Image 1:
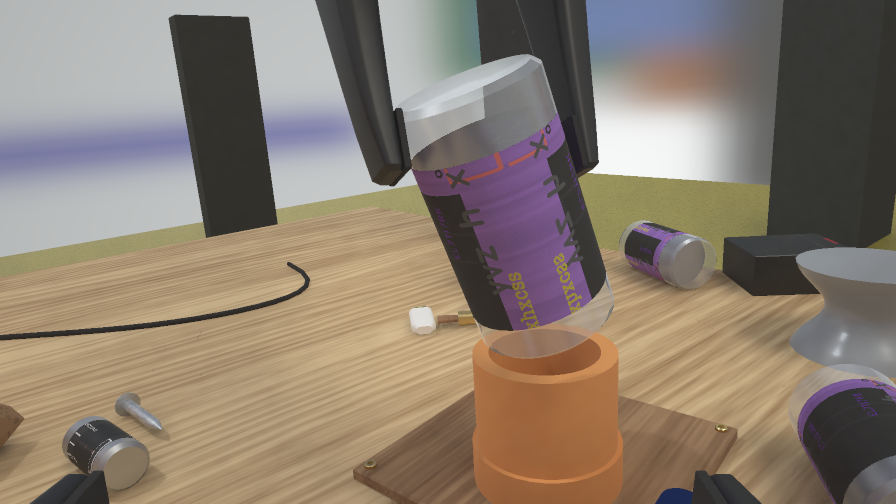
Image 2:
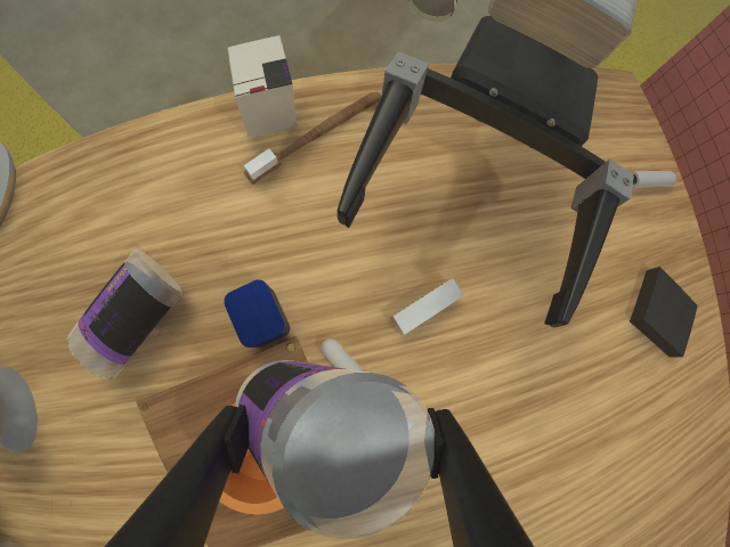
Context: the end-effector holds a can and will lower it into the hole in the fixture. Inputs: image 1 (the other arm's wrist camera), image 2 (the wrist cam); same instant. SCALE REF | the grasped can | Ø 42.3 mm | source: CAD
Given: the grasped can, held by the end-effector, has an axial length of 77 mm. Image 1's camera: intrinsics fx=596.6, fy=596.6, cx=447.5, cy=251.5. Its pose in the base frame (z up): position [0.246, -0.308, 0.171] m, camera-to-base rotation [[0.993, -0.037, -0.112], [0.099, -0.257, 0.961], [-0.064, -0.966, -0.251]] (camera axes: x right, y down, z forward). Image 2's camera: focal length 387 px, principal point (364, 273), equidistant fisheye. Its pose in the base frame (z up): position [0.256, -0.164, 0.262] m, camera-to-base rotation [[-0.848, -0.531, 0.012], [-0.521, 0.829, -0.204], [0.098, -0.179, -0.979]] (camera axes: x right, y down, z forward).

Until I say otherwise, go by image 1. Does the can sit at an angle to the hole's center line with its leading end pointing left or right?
Right
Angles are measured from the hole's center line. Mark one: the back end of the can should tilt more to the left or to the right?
right
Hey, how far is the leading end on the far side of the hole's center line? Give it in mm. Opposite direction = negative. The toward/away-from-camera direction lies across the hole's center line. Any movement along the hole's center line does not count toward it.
-40.5
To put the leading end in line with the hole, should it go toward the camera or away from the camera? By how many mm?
Away, 40.5 mm
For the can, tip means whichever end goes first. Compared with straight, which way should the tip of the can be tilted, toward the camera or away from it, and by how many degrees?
Toward the camera, 12°
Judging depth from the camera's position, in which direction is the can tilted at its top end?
Toward the camera's position
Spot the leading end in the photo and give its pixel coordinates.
(547, 319)
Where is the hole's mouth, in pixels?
(543, 350)
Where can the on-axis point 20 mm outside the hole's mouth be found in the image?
(542, 301)
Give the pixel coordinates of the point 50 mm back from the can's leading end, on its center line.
(495, 174)
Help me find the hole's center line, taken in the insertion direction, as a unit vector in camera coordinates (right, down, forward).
[0.06, 0.97, 0.25]
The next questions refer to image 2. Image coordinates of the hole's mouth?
(249, 465)
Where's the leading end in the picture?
(285, 410)
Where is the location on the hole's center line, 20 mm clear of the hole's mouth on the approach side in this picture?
(241, 478)
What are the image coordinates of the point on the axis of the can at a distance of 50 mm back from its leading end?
(325, 437)
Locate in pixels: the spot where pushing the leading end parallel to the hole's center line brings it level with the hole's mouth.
(291, 400)
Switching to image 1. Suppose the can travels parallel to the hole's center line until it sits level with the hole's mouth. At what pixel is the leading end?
(549, 402)
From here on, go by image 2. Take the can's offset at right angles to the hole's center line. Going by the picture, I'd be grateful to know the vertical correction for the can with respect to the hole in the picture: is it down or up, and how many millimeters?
Down, 34.3 mm
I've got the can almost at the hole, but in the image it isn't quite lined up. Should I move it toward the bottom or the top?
bottom
